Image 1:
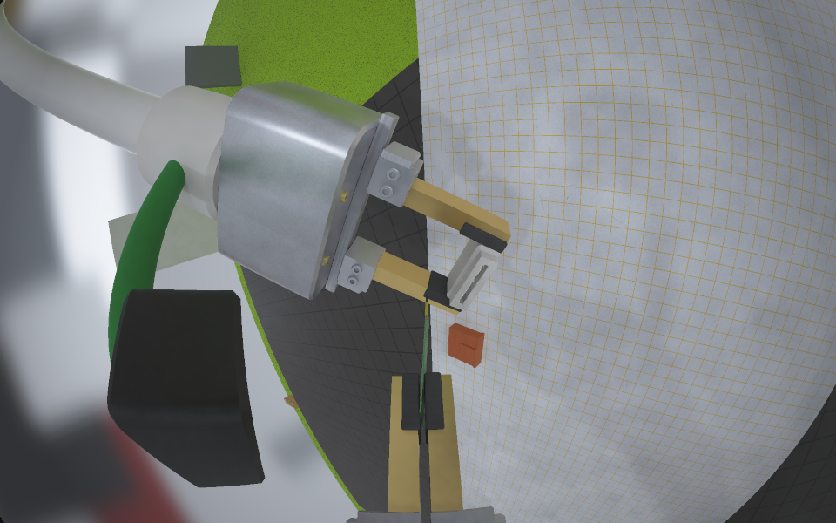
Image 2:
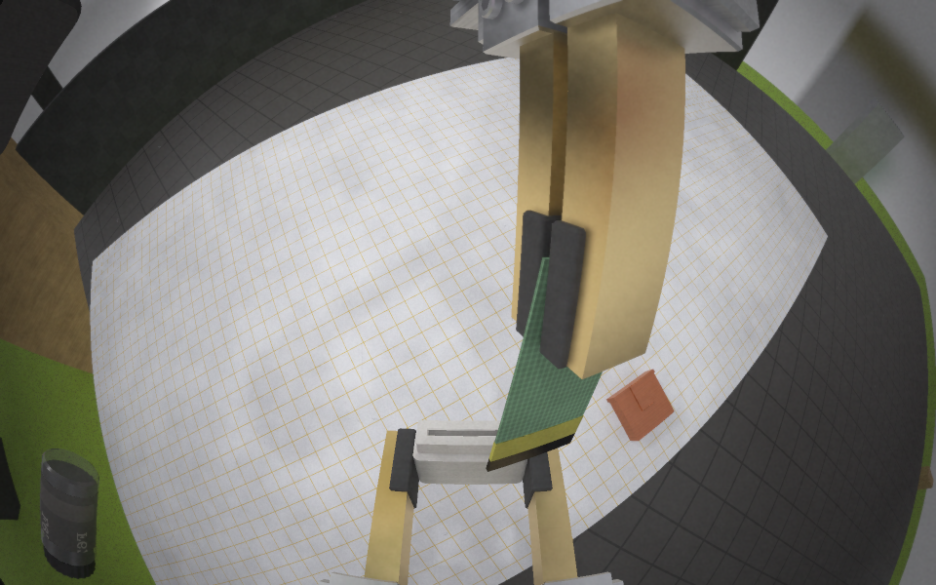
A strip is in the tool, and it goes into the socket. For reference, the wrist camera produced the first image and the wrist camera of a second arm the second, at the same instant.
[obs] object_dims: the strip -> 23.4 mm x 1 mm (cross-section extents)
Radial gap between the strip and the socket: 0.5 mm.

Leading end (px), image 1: (427, 312)
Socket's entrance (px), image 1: (472, 285)
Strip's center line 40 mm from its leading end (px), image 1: (422, 399)
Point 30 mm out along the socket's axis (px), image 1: (475, 335)
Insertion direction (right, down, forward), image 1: [0.09, -0.56, 0.82]
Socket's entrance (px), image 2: (470, 432)
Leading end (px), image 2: (531, 455)
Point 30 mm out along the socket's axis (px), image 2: (470, 355)
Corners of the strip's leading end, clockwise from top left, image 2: (485, 468), (567, 440), (570, 443), (487, 471)
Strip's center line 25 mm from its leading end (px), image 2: (562, 376)
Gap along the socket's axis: 11 mm
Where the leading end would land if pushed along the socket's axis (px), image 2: (525, 477)
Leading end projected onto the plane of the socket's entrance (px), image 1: (429, 295)

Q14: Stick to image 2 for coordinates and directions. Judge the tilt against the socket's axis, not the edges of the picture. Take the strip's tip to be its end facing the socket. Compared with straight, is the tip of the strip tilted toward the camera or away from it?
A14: The tip is tilted 6.7° toward the camera.

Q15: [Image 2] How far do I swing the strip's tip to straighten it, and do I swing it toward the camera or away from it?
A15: 6.7°, away from the camera

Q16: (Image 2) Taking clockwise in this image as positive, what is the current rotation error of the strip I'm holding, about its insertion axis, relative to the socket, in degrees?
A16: -23.6°

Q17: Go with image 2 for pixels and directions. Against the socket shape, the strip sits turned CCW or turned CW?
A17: CCW

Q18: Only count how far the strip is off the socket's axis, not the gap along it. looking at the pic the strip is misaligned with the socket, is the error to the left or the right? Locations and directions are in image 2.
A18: to the right

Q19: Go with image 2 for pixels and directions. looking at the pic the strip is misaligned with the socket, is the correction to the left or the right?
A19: to the left

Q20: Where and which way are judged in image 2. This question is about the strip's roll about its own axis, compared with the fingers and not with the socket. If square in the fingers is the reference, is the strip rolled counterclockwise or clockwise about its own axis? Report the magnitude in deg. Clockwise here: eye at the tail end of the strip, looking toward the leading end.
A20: Counterclockwise, 0.7°

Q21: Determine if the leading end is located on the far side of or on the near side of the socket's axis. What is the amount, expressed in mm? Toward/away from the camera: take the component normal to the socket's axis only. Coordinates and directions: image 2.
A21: Near side, 13 mm

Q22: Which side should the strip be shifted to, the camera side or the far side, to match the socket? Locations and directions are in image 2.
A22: The far side, 13 mm.

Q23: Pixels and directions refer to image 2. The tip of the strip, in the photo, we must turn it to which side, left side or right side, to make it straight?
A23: right

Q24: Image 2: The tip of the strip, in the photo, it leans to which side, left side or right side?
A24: left

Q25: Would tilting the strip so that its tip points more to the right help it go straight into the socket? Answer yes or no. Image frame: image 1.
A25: yes

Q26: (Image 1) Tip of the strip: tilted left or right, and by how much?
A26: Left by 1.7°
